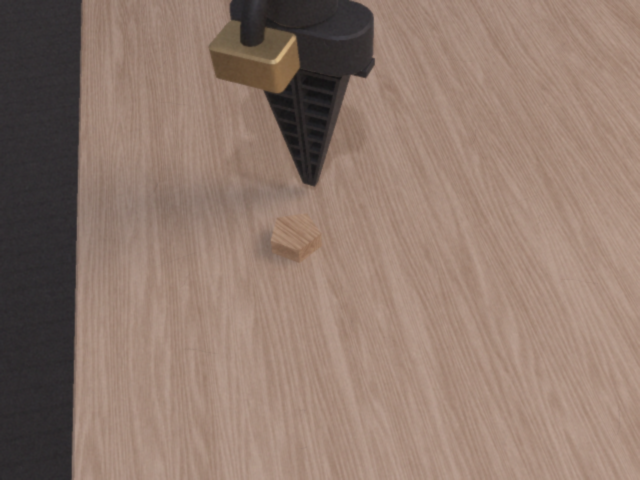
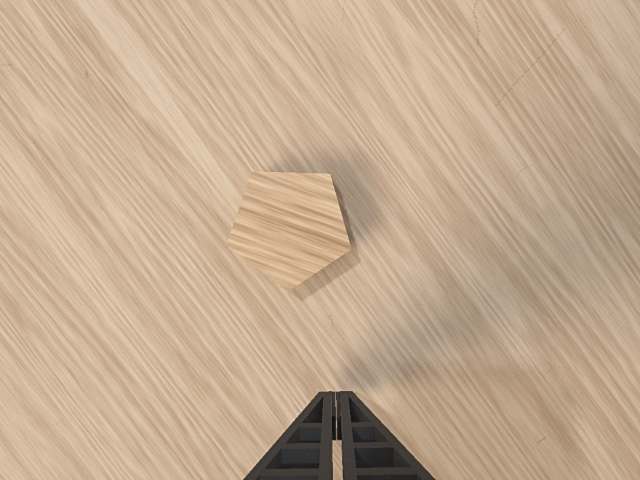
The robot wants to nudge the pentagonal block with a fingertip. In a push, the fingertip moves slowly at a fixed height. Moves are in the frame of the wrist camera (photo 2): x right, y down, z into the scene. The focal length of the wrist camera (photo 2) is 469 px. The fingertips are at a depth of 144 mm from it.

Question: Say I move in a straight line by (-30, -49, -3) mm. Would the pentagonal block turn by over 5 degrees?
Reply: Yes

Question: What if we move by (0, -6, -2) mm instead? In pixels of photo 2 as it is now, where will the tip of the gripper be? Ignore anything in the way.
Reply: (336, 384)
